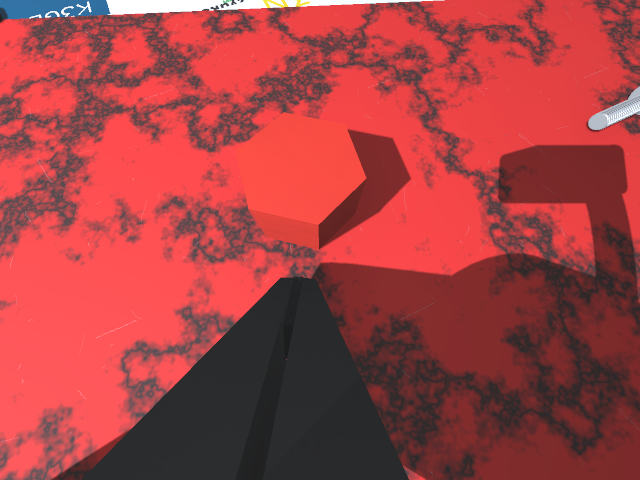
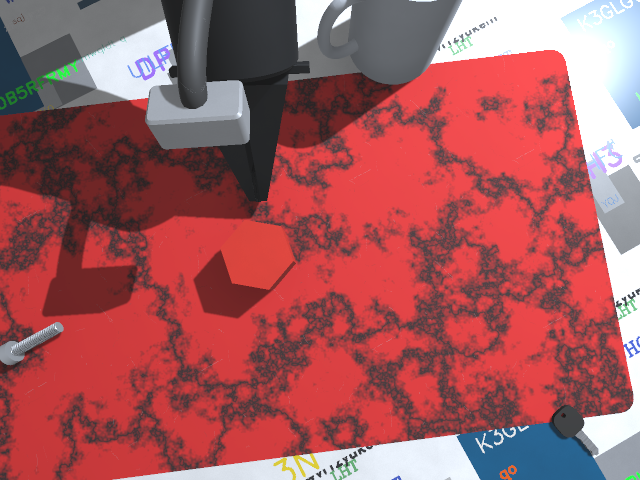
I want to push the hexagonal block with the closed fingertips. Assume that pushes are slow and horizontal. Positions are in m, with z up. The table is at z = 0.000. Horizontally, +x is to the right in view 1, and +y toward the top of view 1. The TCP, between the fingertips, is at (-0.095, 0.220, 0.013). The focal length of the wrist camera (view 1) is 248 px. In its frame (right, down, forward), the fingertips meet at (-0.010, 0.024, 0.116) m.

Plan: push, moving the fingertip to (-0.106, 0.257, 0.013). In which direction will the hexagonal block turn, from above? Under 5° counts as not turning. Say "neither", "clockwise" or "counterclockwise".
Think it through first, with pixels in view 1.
The push goes from (298, 291) to (278, 216).
In view 1, it goes mostly up.
The center of mass is at (302, 185). Projected to the push's height, it's at (303, 191).
The push's line passes left of the center of mass.
Pushing up, left of the center of mass, turns it clockwise.
Answer: clockwise
